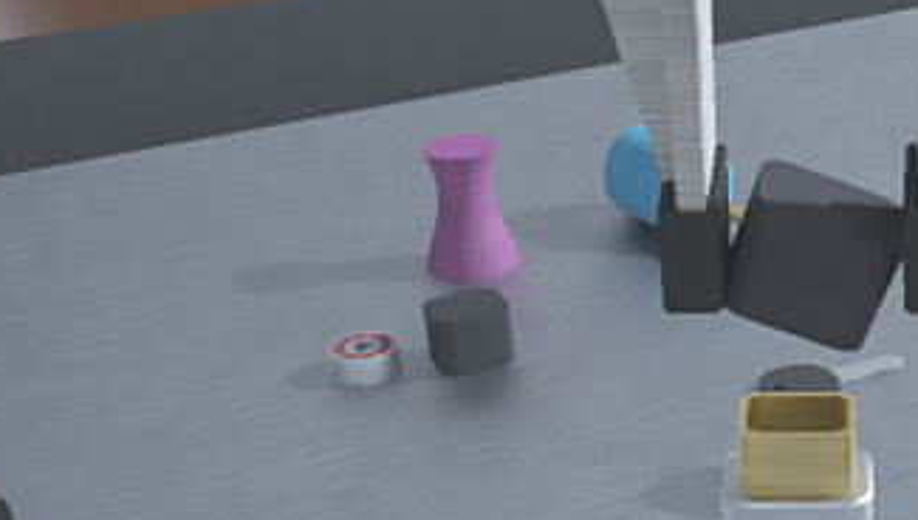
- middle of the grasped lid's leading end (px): (791, 306)
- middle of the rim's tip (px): (797, 413)
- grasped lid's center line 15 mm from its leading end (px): (821, 235)
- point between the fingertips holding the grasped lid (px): (814, 276)
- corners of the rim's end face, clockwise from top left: (741, 393), (854, 393), (856, 434), (737, 434)
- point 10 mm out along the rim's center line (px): (797, 365)

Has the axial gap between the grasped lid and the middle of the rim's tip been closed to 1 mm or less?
no
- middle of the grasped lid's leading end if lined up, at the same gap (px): (797, 314)
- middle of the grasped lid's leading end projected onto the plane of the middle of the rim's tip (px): (792, 404)

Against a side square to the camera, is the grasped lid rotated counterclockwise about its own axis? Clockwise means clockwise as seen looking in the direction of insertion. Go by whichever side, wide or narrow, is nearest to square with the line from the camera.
yes

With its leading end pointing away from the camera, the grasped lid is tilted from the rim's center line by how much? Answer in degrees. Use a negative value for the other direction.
4
